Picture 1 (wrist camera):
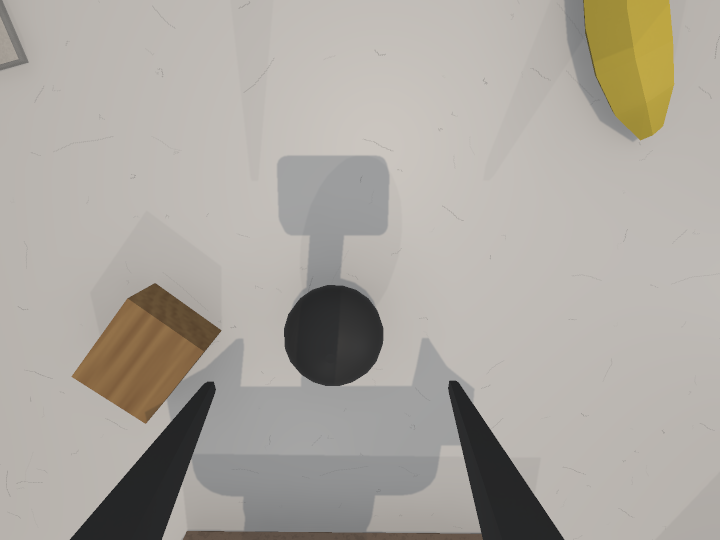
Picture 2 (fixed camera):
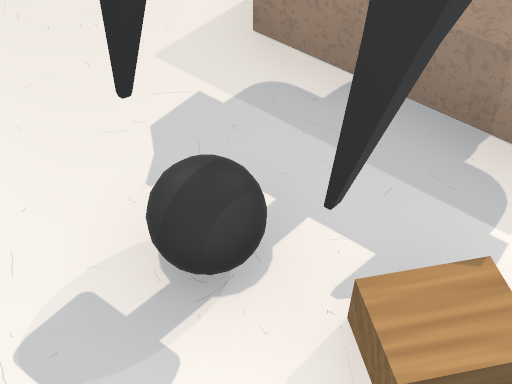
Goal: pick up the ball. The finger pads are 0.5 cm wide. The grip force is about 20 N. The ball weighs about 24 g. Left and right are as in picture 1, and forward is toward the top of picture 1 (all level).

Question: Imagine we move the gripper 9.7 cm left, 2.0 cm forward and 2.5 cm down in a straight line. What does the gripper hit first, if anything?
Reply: The ball
